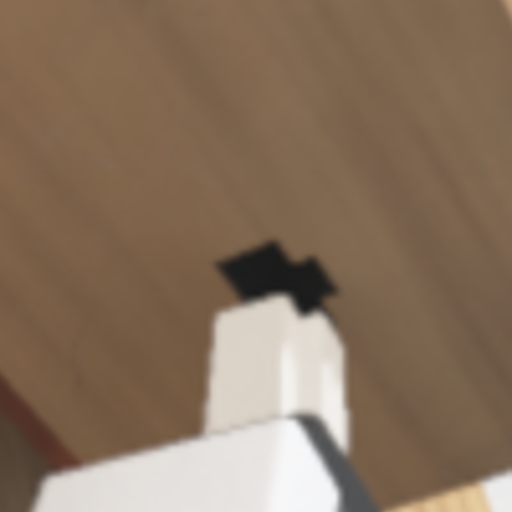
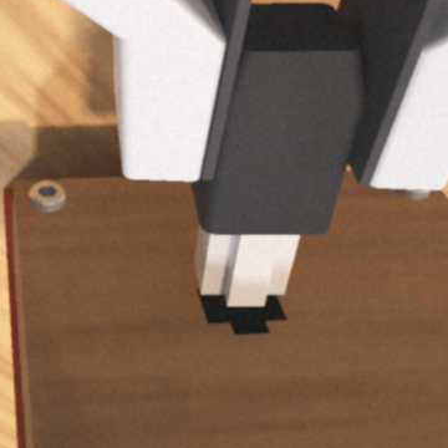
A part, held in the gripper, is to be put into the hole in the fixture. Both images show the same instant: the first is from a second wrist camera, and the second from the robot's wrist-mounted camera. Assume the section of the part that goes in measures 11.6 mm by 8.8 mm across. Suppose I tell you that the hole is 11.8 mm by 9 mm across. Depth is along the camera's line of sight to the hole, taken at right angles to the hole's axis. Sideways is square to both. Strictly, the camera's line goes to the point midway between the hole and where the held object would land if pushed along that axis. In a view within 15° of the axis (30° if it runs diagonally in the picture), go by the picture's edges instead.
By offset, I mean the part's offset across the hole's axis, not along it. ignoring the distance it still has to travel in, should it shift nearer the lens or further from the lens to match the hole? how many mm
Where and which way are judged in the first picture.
nearer the lens, 1 mm
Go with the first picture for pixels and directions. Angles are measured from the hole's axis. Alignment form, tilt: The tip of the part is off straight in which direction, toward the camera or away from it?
The tip is off straight by 2.4° toward the camera.
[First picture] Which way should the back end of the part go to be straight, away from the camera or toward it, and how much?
Toward the camera, 2.4 degrees.
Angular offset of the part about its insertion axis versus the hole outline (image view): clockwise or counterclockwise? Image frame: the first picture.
clockwise
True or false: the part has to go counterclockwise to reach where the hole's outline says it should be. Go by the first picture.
True.
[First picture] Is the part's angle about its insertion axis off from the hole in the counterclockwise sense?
No.
